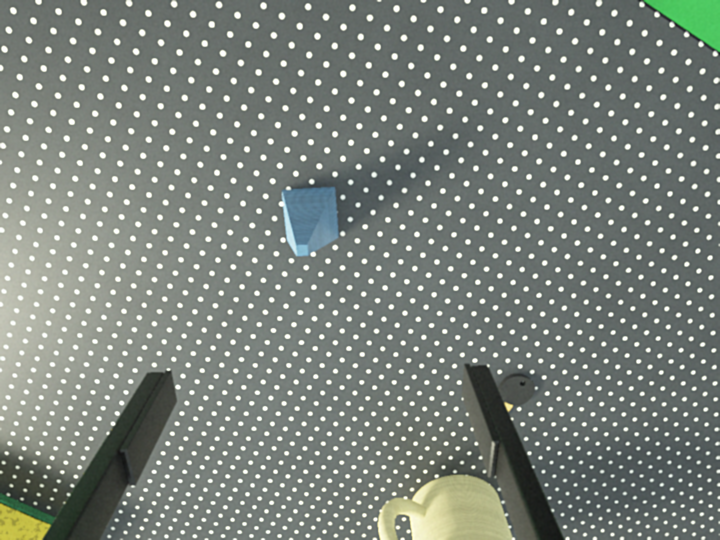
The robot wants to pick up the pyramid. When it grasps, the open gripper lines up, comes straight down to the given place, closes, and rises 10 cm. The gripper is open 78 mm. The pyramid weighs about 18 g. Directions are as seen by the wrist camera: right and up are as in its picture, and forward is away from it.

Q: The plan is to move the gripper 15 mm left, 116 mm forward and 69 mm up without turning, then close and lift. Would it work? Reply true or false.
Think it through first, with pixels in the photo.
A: Open fingertips: (228, 193) and (385, 191)
Their height above the table: 27 mm
Way in: clear.
Between the pads: nothing. They close 5 mm to the side of it.
Answer: false

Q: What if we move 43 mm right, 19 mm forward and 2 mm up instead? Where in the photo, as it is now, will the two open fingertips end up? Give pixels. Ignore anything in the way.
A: (337, 365) and (589, 360)

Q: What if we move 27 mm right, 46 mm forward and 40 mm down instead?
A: (295, 468) and (511, 462)
